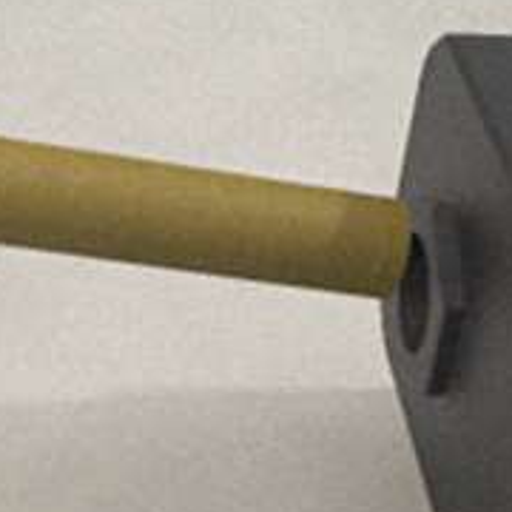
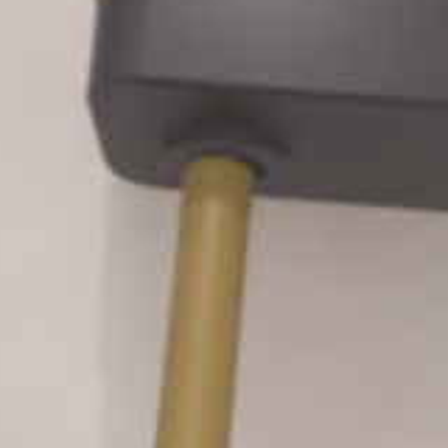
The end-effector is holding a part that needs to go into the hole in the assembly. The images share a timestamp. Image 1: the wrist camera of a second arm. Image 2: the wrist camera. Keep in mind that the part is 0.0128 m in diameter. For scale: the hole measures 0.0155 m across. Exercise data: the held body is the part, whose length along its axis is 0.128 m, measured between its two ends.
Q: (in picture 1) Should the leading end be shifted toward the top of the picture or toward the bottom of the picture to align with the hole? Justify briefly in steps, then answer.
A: Leading end at (390, 249), hole at (413, 293)
Gap along the axis ≈ 3.7 mm
Pushed straight in, it lands at (419, 250)
Its miss has a component of 43.1 px toward the top of the picture
Scale that way ≈ 8.03 px/mm
Offset = 43.1 / 8.03 = 5.4 mm
Answer: Down

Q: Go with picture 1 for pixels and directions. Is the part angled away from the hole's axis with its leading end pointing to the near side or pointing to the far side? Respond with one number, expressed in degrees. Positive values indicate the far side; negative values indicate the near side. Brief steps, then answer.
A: If it were straight, the part would be seen about 76° from end-on
It's seen about 71° from end-on
Its tail end leans 76 - 71 = 5° to the near side, so its leading end points to the far side
Answer: 5

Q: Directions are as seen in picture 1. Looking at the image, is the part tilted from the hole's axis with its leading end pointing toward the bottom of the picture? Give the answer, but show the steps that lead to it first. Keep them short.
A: Leading end at (390, 249)
30 mm back along its center line: (155, 214)
If it were straight, that would be at (149, 243)
The difference has a component of 29.1 px toward the top of the picture
At about 8.27 px/mm, that's 29.1 / 8.27 = 3.5 mm
Its tail end leans asin(3.5 / 30) = 7° that way, so its leading end points toward the bottom of the picture
Answer: Yes

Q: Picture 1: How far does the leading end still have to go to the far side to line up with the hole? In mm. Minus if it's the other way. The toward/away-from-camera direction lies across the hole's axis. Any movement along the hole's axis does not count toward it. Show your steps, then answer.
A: Picture 1: leading end at (390, 249), hole at (413, 293)
Picture 2: leading end at (218, 175), hole at (225, 169)
Let g be the gap along the axis, d the offset away from picture 1's camera, and s the offset downward in picture 1
s ≈ -5.4 mm
In picture 1 it looks 2.8 mm out along the axis: 0.97 g + 0.26 d = 2.8
In picture 2 it looks -1.1 mm across the axis (right is positive): -0.78 d + 0.62 s = -1.1
Solving: g = 3.7 mm, d = -2.9 mm
Answer: 2.9
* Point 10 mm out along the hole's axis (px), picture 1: (335, 291)
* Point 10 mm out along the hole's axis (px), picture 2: (221, 219)
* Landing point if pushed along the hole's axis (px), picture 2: (220, 156)

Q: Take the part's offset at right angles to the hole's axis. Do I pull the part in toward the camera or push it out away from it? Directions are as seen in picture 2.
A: Push it out away from the camera, 6.0 mm.

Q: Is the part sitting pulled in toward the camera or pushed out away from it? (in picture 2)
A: Pulled in toward the camera, 6.0 mm.
